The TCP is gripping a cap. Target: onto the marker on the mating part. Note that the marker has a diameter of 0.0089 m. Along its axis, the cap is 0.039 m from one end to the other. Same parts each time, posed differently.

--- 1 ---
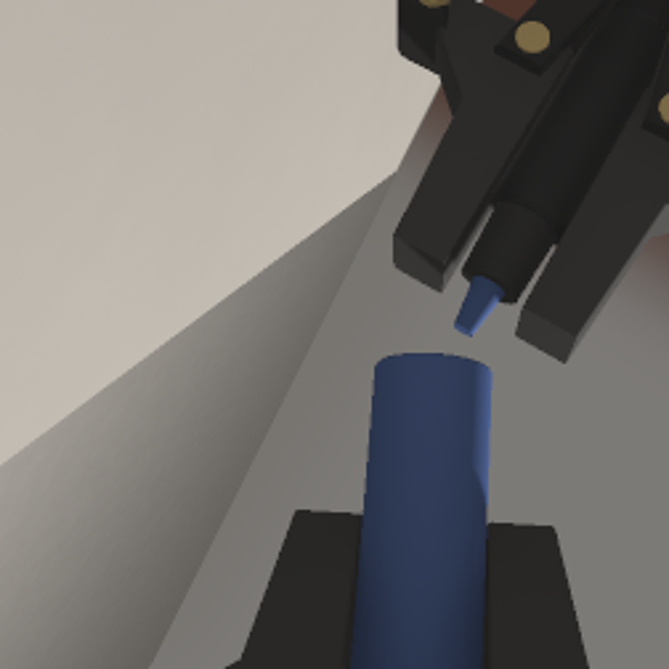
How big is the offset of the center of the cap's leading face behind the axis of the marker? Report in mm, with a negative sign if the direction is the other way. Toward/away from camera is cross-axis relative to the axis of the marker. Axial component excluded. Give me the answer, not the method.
-11
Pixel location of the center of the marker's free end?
(462,330)
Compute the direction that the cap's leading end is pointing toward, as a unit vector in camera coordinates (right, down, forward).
[0.06, -0.88, 0.48]

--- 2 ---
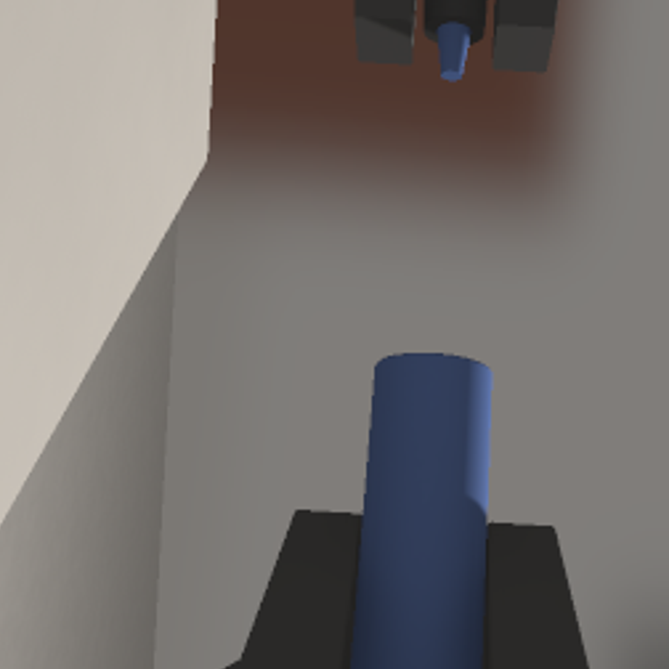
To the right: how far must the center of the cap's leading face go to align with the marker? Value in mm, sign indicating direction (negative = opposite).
0
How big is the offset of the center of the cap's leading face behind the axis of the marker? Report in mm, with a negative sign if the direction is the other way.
-2
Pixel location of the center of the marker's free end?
(451,75)
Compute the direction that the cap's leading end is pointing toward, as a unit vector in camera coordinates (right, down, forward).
[0.06, -0.88, 0.48]

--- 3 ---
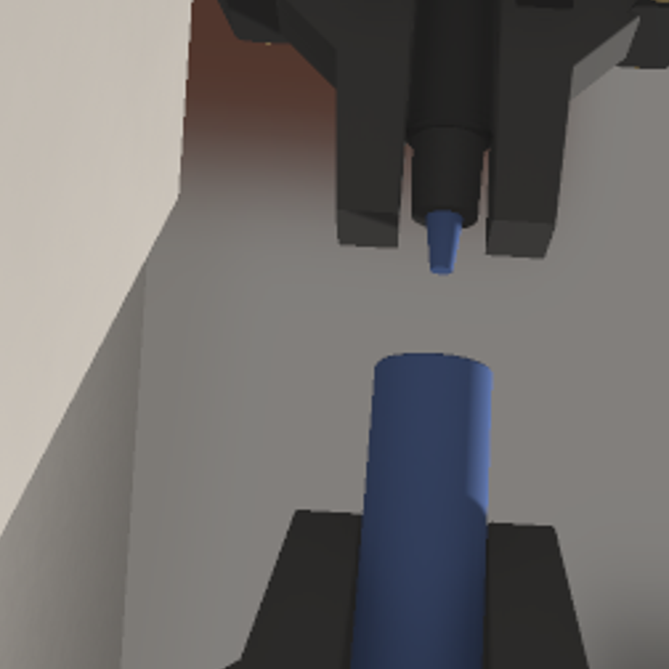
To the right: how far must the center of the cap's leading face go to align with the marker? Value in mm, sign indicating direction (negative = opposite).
0
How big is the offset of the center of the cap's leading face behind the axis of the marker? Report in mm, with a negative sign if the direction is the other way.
0
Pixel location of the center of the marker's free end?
(441,270)
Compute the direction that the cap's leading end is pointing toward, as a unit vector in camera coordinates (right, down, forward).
[0.06, -0.88, 0.48]

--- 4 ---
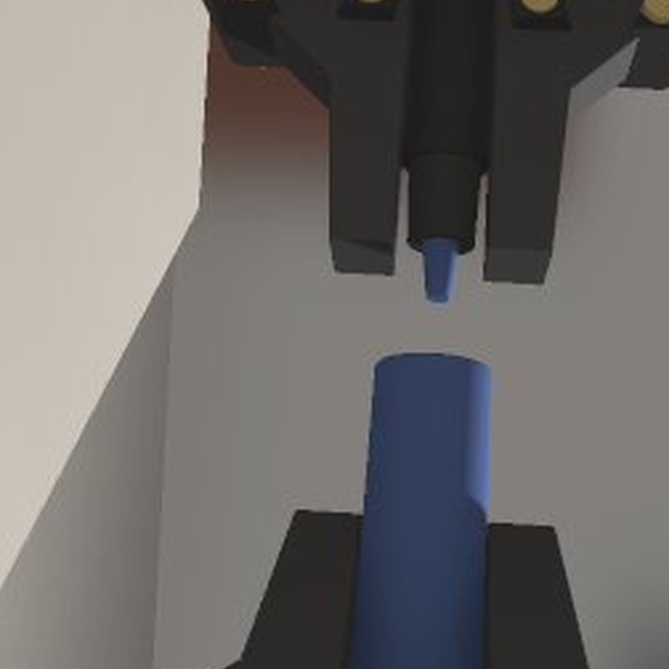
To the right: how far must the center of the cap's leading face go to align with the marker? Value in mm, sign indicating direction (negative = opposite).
0
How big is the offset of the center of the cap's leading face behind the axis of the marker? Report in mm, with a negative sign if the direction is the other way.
0
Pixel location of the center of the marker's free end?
(437,299)
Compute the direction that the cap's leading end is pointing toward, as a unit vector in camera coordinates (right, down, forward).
[0.06, -0.88, 0.48]

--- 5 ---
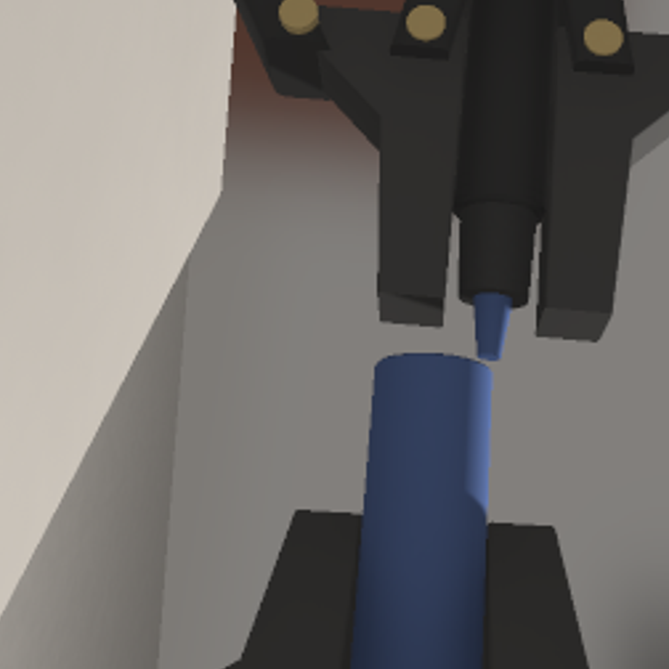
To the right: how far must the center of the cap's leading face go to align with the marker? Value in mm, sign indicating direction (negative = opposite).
6
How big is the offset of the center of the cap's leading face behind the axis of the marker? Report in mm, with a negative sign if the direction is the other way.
3
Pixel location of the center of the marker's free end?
(488,357)
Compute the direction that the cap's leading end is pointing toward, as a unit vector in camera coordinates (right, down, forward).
[0.06, -0.88, 0.48]

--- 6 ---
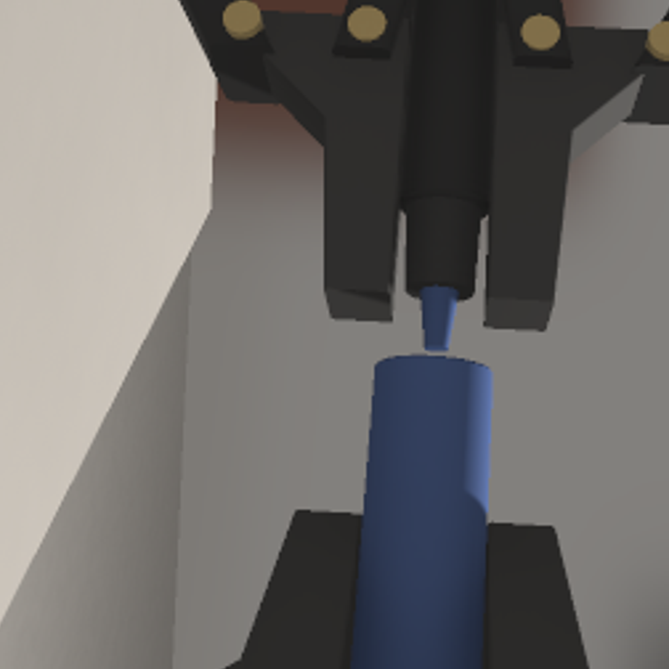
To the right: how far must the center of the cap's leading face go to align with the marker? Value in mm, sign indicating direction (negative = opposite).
0
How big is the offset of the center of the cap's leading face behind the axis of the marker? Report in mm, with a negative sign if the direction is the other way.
0
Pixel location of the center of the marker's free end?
(436,349)
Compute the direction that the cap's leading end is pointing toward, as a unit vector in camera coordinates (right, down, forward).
[0.06, -0.90, 0.44]

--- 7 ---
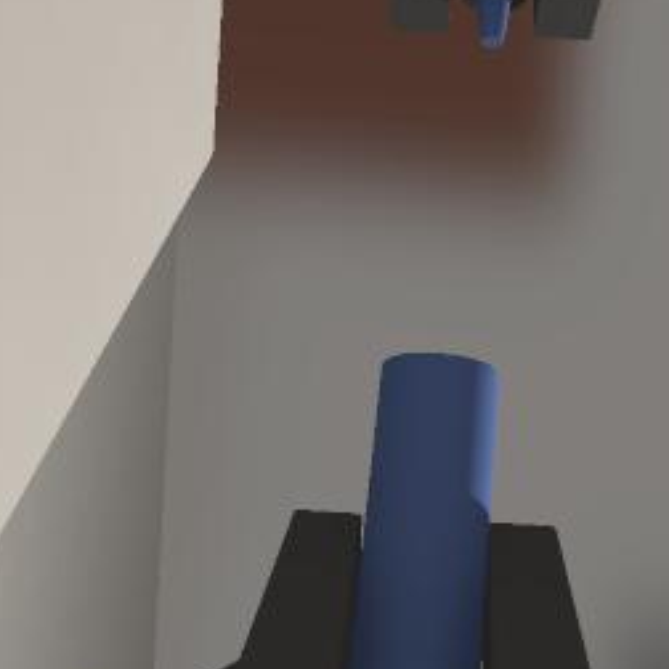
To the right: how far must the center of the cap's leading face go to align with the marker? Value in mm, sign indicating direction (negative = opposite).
4
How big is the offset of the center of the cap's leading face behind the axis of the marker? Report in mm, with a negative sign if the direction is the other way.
8
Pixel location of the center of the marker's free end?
(491,42)
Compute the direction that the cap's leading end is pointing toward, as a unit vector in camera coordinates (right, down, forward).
[0.09, -0.87, 0.48]

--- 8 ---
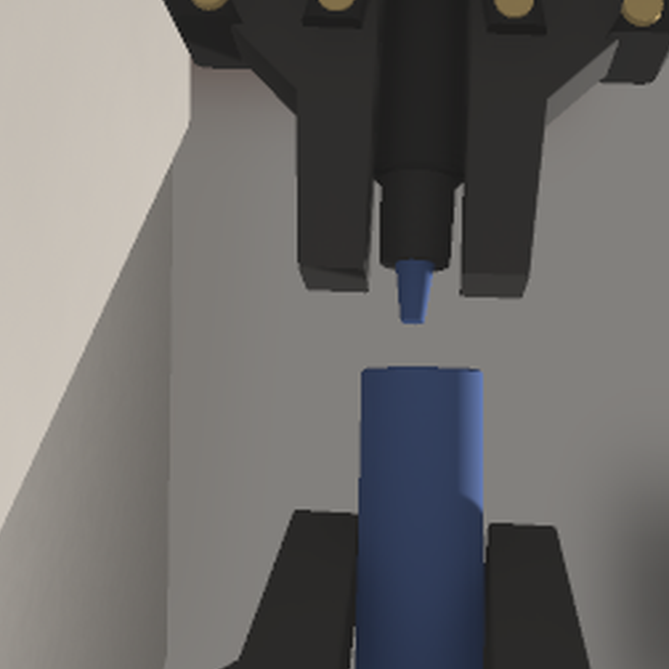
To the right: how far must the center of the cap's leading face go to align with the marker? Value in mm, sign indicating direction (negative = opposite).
-1
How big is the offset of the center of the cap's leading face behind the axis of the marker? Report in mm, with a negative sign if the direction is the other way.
-2
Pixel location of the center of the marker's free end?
(412,322)
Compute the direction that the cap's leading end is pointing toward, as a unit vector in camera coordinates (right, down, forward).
[0.01, -0.96, 0.29]
